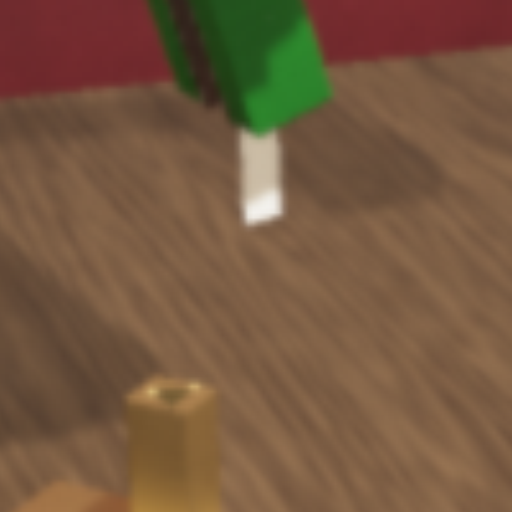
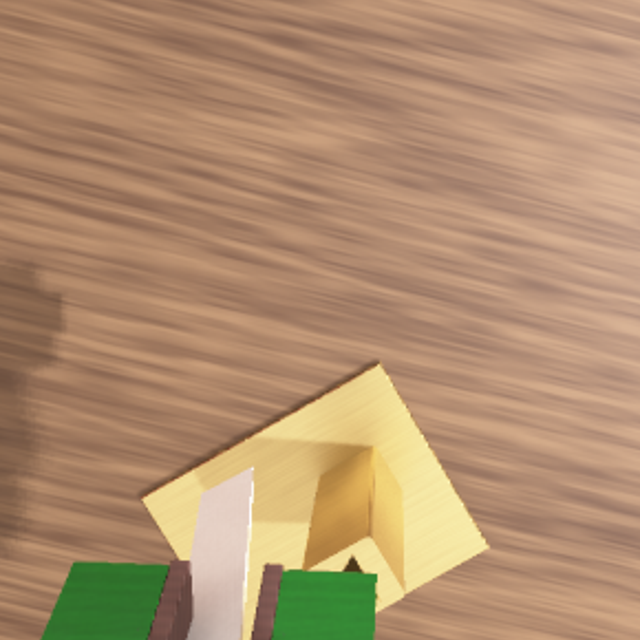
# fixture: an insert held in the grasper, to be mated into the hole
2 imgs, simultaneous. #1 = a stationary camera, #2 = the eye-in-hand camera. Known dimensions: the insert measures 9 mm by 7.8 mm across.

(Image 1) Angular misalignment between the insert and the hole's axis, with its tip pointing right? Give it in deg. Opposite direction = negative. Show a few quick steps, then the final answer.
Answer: Tip at (257, 215)
10 mm back along its center line: (255, 176)
If it were straight, that would be at (256, 173)
The difference has a component of 1.0 px left
At about 4.49 px/mm, that's 1.0 / 4.49 = 0.2 mm
Its rear end leans asin(0.2 / 10) = 1° that way, so its tip points right
Final answer: 1

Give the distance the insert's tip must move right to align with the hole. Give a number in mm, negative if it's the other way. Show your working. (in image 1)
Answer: Tip at (257, 215), hole at (171, 394)
Gap along the axis ≈ 29.3 mm
Pushed straight in, it lands at (259, 335)
Its miss has a component of 90.2 px right
Scale that way ≈ 4.45 px/mm
Offset = 90.2 / 4.45 = 20.3 mm
Final answer: -20.3

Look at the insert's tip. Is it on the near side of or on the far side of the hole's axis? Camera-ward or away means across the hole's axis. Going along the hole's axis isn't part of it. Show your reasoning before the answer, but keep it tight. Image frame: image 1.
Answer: Image 1: tip at (257, 215), hole at (171, 394)
Image 2: tip at (235, 491), hole at (352, 585)
Let g be the gap along the axis, d the offset away from image 1's camera, and s the offset to the right in image 1
s ≈ 20.3 mm
In image 1 it looks 39.5 mm out along the axis: 0.91 g + 0.42 d - 0.01 s = 39.5
In image 2 it looks -19.5 mm across the axis (right is positive): -0.9 d + 0.43 s = -19.5
Solving: g = 29.2 mm, d = 31.4 mm
Final answer: Far side

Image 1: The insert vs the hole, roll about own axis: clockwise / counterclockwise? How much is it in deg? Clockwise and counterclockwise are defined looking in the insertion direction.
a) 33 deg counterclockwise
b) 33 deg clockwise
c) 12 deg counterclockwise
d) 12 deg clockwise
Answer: b

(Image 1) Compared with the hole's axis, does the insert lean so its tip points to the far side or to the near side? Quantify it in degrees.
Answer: Far side, 8 deg

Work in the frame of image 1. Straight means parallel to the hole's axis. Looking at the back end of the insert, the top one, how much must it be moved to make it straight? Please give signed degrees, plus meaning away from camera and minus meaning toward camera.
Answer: +8°
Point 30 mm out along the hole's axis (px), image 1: (166, 266)
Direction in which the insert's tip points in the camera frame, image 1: [-0.02, 0.78, 0.63]
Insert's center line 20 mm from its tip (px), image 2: (226, 572)
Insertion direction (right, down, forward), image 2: [-0.02, -0.09, 1.00]
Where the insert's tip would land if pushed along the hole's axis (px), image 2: (263, 419)

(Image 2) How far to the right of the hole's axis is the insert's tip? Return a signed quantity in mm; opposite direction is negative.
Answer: -23.0

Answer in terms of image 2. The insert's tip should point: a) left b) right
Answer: b

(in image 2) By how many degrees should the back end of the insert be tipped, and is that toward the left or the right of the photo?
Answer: 7°, toward the left.

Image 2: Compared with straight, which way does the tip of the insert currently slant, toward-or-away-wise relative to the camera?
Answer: Toward the camera

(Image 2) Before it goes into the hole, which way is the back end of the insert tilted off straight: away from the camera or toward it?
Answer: The back end is tilted 4° away from the camera.
